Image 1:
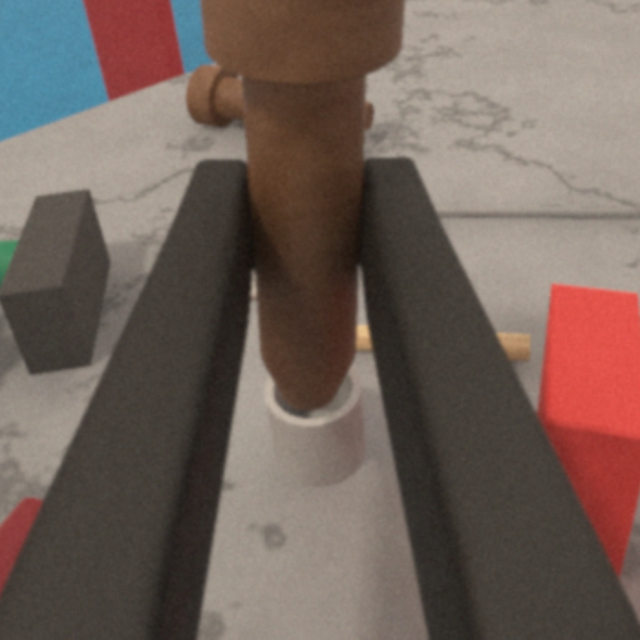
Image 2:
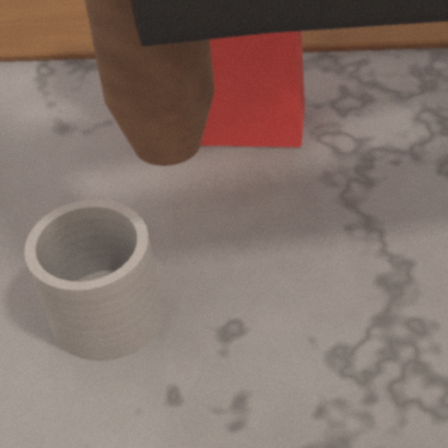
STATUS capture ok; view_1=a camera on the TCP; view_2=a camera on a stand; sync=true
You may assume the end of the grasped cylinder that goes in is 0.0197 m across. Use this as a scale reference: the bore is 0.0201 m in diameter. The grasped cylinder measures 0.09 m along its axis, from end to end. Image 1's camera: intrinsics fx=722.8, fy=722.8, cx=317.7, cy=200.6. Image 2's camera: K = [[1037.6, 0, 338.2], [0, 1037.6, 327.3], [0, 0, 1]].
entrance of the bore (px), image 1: (312, 387)
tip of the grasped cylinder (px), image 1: (308, 387)
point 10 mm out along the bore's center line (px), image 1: (309, 358)
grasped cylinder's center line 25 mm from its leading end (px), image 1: (307, 299)
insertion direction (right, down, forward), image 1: [0.08, 0.84, 0.53]
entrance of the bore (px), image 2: (86, 243)
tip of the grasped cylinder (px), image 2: (167, 145)
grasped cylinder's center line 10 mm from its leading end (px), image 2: (160, 100)
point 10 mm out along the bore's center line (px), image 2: (76, 207)
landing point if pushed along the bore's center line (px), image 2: (181, 220)
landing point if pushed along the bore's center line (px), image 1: (316, 450)
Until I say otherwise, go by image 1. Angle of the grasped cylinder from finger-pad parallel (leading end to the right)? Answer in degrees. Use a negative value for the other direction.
0
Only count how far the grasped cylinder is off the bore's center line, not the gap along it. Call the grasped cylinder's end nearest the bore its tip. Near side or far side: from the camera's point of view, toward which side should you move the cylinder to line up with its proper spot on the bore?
Far side
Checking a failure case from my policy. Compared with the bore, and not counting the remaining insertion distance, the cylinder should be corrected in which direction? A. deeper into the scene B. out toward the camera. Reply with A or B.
A
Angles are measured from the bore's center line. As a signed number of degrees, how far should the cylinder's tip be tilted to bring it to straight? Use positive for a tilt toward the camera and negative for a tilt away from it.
+2°
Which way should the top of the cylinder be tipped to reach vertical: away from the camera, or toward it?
away
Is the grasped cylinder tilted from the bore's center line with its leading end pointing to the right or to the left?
left
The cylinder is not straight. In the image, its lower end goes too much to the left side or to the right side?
left
